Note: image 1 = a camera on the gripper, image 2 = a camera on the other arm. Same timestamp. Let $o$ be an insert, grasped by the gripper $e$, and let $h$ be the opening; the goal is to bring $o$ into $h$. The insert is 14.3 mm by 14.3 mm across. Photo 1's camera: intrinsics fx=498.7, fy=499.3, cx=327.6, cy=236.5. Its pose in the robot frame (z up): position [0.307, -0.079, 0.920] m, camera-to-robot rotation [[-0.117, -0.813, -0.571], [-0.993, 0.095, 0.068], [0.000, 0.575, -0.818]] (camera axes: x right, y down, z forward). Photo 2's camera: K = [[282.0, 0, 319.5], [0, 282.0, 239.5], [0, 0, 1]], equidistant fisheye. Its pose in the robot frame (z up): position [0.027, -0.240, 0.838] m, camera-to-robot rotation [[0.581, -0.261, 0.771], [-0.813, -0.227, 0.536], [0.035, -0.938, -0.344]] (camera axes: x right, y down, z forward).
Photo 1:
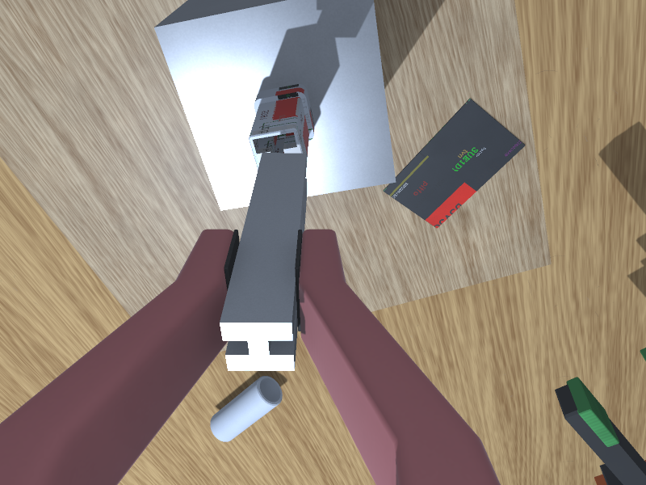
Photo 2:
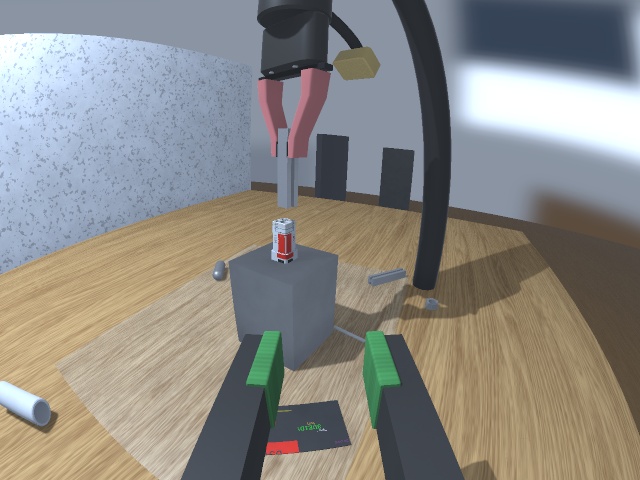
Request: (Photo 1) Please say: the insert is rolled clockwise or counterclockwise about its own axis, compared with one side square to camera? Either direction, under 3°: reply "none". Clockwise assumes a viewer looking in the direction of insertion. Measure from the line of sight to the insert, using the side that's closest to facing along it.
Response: counterclockwise
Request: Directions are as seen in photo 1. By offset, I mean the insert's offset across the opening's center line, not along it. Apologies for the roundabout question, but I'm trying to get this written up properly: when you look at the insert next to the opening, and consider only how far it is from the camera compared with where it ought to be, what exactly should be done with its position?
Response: Move it farther from the camera
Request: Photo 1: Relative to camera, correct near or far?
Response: Far
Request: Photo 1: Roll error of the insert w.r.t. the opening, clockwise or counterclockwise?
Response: clockwise
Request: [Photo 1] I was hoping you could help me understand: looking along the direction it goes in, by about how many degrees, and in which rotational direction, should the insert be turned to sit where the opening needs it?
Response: 10.5° counterclockwise
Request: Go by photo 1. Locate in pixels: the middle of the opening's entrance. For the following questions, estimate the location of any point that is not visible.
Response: (278, 155)
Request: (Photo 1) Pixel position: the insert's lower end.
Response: (285, 172)
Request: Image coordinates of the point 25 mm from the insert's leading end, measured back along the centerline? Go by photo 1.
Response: (279, 213)
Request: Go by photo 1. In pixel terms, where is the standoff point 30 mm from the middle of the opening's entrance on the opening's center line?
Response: (270, 197)
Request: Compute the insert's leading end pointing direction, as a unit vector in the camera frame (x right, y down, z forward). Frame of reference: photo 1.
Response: [0.00, -0.57, 0.82]
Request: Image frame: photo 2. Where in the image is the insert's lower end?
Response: (287, 206)
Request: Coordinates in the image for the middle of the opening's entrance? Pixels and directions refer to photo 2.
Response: (284, 220)
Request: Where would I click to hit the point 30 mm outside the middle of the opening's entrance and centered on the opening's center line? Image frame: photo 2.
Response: (284, 191)
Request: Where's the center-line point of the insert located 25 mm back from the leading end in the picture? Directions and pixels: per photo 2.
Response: (287, 181)
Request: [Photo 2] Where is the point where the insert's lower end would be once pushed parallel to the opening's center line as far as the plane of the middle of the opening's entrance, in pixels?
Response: (287, 221)
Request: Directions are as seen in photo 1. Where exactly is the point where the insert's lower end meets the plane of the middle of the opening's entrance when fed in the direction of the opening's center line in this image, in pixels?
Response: (288, 152)
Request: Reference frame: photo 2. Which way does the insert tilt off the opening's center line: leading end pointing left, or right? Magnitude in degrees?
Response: 0.0°
